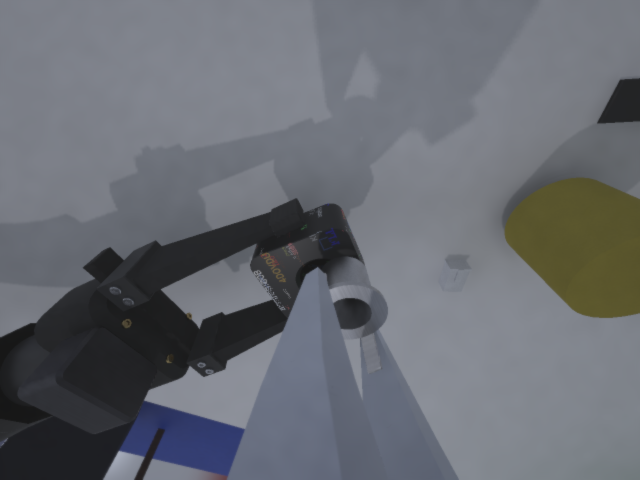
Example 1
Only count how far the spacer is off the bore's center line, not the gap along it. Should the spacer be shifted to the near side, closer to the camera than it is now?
No

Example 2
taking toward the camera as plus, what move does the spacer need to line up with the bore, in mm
-5 mm

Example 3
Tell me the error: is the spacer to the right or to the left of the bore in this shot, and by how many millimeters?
To the right, 10 millimeters
